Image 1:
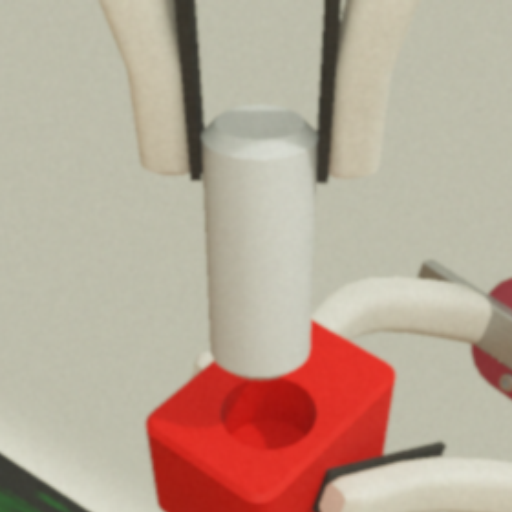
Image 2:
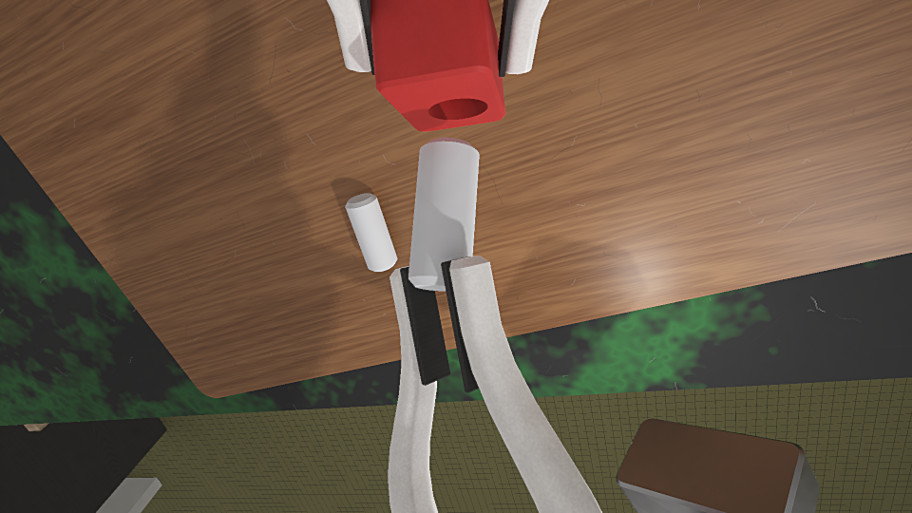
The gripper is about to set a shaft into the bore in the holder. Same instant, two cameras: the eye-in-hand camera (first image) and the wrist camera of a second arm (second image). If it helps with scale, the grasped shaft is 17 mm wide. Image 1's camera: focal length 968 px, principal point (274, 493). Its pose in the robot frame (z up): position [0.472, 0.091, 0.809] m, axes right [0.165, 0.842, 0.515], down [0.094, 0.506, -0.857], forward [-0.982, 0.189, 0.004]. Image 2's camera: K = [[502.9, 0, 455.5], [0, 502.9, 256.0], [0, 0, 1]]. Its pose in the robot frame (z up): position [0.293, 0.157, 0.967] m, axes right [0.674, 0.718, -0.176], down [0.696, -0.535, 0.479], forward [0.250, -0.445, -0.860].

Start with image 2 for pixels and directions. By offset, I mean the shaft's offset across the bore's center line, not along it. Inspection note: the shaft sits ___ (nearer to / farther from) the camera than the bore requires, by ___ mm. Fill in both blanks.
Nearer to, 0.7 mm
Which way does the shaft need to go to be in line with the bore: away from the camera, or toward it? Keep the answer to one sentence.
It needs to go away from the camera.
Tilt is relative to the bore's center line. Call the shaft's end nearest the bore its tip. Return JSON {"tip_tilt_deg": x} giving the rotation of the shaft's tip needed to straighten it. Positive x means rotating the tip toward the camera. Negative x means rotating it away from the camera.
{"tip_tilt_deg": 7.7}
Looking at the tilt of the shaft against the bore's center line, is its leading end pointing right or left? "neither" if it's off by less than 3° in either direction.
right
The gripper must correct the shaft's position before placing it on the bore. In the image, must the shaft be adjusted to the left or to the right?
To the right
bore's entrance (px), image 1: (268, 412)
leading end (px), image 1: (259, 357)
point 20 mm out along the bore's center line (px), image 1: (269, 331)
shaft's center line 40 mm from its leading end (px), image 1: (259, 126)
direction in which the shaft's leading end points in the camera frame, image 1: [-0.01, 0.74, 0.67]
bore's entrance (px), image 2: (457, 109)
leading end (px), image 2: (449, 147)
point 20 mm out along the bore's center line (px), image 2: (464, 178)
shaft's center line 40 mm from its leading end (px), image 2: (439, 285)
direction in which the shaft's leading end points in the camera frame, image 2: [0.07, -0.98, 0.18]
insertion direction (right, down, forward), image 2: [-0.09, -0.99, 0.05]
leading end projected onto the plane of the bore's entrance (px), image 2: (446, 109)
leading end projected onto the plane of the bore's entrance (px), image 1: (260, 399)
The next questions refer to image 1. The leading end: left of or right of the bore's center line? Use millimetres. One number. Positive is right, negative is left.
-1.5
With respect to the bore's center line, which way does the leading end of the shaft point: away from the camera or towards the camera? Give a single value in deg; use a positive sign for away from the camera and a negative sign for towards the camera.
-11.7
